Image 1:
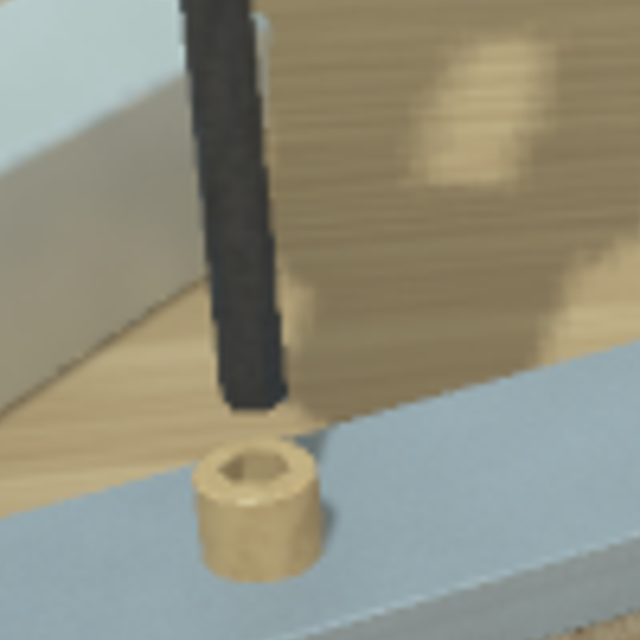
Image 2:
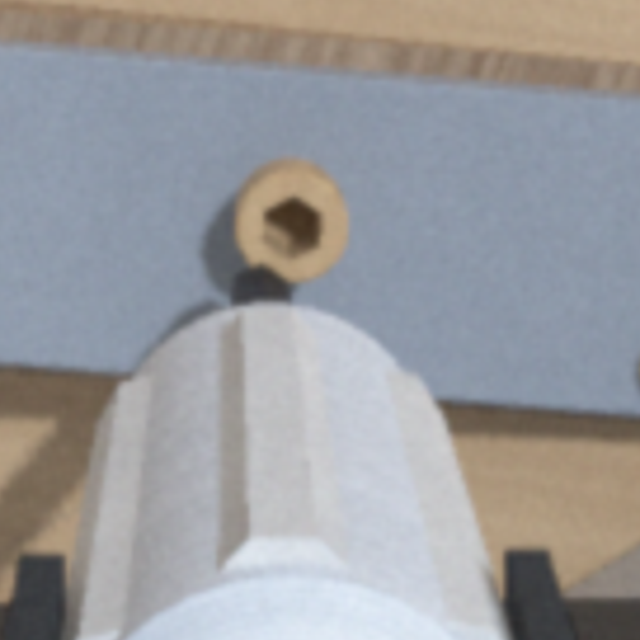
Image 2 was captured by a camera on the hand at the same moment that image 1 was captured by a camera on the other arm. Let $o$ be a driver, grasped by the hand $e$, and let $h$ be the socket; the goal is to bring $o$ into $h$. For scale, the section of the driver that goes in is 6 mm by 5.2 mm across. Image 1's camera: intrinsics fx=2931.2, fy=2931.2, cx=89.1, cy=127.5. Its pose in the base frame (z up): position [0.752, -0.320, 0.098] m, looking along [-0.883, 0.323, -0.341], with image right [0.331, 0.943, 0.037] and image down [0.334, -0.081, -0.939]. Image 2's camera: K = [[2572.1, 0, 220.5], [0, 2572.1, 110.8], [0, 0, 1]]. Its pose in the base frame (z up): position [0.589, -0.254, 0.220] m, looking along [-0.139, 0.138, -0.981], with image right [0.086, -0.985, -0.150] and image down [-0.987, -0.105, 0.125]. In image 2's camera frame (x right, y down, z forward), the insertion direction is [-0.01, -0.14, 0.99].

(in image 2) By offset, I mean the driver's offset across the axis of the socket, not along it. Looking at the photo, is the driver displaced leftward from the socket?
Yes
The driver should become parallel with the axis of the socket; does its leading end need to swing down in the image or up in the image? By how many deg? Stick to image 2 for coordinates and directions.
0°
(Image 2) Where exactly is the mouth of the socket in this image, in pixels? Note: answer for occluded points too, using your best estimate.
(292, 228)
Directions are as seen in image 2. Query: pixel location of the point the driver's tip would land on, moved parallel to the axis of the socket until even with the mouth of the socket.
(258, 285)
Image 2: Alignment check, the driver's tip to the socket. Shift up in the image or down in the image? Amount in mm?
Up, 5.5 mm
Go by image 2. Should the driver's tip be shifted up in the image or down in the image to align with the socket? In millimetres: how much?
Up, 5.5 mm
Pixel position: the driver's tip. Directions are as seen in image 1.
(254, 401)
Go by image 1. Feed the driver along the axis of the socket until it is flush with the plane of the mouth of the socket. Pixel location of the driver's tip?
(257, 431)
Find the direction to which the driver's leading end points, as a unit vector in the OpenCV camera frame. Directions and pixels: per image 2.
[0.00, -0.14, 0.99]
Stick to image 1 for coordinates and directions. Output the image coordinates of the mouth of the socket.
(254, 468)
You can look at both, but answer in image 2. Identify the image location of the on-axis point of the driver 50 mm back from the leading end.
(268, 438)
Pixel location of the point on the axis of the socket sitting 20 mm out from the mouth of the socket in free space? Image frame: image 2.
(300, 271)
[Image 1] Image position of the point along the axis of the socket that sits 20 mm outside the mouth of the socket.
(232, 257)
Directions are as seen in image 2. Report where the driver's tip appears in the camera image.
(259, 292)
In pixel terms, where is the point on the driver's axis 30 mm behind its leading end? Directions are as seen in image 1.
(223, 82)
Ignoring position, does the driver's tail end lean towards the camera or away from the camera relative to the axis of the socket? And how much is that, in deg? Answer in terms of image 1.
0°
